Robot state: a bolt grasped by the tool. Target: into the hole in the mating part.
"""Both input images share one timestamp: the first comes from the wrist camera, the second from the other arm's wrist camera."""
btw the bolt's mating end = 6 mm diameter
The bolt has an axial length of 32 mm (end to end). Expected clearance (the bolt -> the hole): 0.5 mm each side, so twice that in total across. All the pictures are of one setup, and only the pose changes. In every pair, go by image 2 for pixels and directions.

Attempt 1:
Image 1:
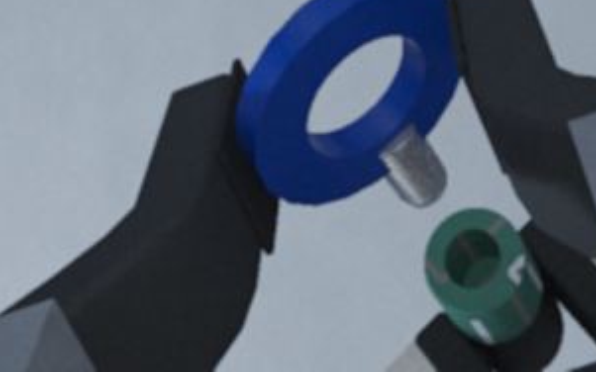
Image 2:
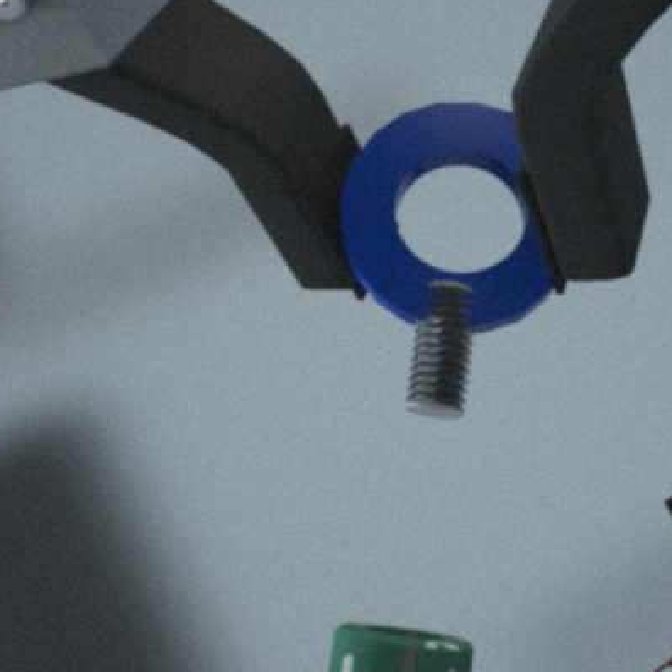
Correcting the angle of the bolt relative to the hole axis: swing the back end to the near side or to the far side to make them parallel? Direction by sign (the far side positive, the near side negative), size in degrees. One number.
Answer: 0.0

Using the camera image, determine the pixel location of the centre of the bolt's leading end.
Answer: (434, 413)

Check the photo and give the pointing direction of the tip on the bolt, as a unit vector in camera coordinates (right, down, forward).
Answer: [-0.13, 0.96, -0.25]

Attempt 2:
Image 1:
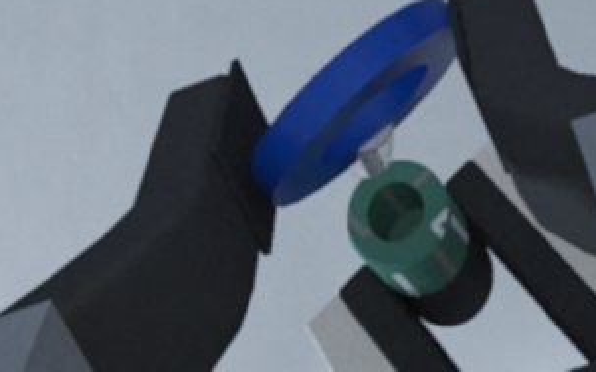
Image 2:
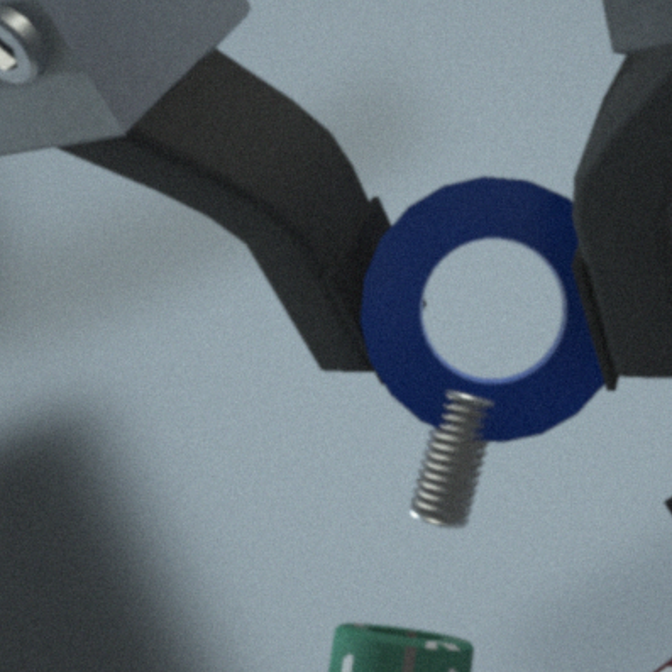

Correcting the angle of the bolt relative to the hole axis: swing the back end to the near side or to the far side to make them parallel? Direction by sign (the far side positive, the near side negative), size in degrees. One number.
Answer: +19.9

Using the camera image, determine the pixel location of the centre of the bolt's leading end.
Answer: (437, 517)

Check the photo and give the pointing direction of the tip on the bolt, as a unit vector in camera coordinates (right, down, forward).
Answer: [-0.25, 0.96, 0.10]
